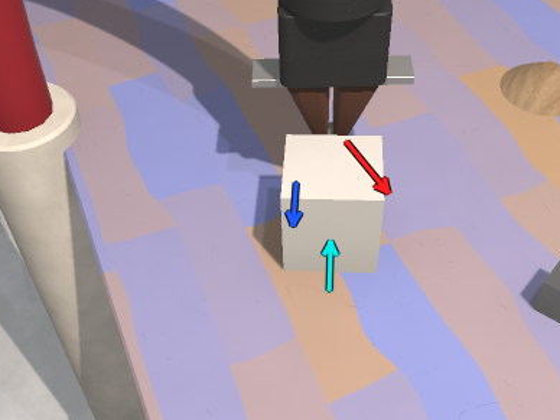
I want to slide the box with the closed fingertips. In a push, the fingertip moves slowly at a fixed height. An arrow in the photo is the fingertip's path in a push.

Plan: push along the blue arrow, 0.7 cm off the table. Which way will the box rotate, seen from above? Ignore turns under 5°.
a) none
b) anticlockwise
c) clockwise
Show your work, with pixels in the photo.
The push goes from (296, 183) to (293, 224).
In the photo, it goes mostly down.
The center of mass is at (331, 204). Projected to the push's height, it's at (330, 232).
The push's line passes left of the center of mass.
Pushing down, left of the center of mass, turns it counterclockwise.
Answer: b
